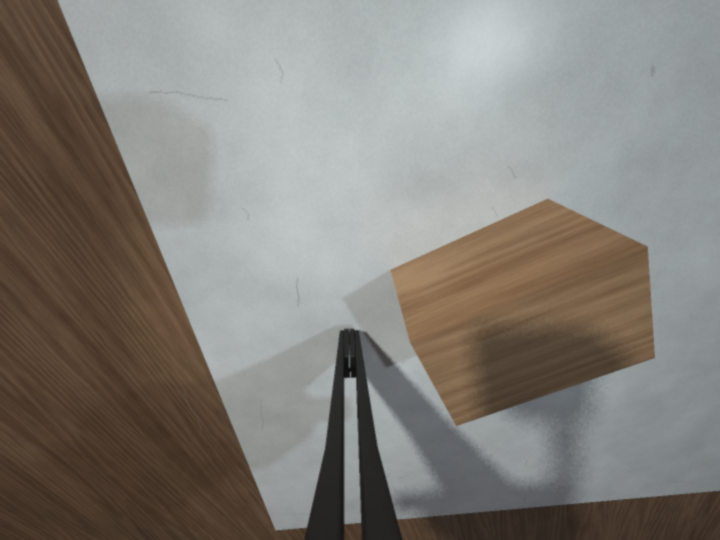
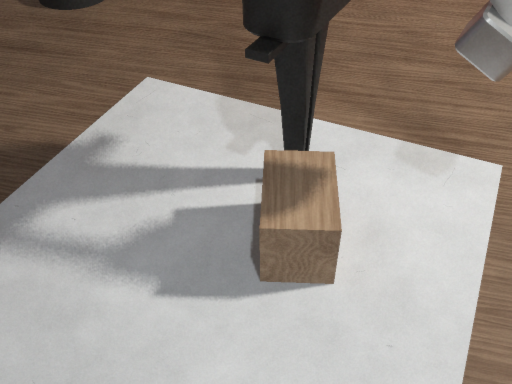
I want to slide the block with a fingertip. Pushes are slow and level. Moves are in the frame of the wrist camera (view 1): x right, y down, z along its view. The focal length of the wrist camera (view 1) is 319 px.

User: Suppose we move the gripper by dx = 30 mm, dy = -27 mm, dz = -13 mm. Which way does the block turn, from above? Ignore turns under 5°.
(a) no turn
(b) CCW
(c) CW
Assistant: c
